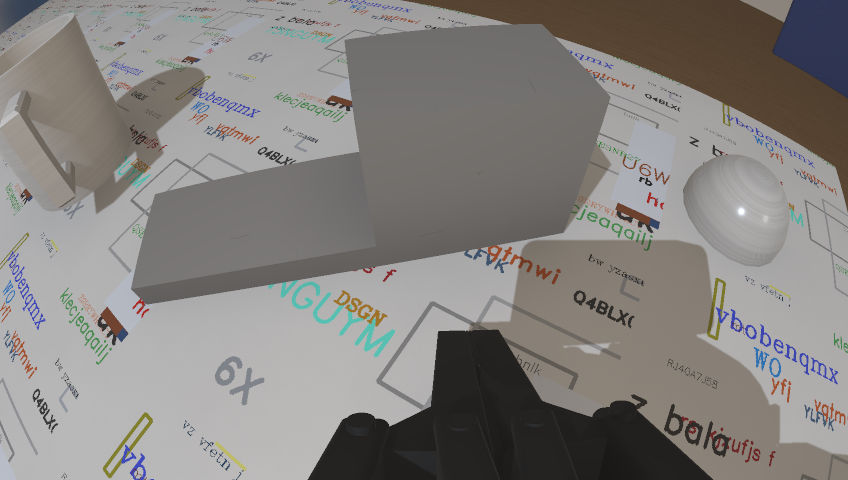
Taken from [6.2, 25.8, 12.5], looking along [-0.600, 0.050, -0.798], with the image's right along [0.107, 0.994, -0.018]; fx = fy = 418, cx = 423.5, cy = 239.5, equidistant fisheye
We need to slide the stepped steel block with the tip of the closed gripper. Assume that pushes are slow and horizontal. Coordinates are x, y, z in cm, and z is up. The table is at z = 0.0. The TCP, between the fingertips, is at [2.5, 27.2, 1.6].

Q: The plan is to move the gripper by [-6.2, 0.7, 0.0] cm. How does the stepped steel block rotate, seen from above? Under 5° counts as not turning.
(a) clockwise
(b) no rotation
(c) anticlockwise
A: c
